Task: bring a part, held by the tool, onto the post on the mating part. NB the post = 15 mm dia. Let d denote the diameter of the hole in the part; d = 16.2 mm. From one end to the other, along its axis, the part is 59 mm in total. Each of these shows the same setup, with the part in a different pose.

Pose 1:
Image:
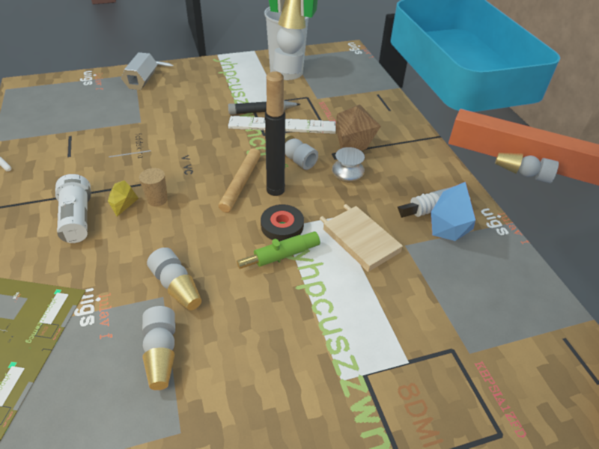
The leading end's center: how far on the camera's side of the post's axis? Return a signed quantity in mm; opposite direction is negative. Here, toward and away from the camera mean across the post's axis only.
-4.4
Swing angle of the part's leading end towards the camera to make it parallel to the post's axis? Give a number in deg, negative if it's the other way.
-10
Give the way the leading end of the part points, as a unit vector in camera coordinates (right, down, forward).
[-0.12, 0.81, 0.57]

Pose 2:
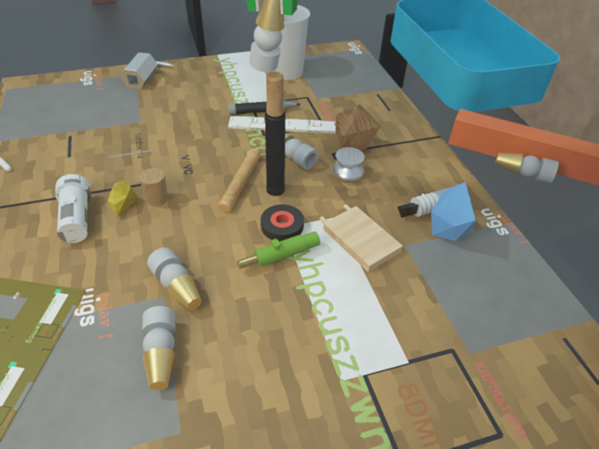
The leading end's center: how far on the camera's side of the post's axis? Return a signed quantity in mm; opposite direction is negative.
-3.9
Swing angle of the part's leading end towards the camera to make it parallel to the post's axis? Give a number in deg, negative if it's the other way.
5
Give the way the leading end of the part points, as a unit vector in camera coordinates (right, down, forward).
[-0.21, 0.64, 0.74]
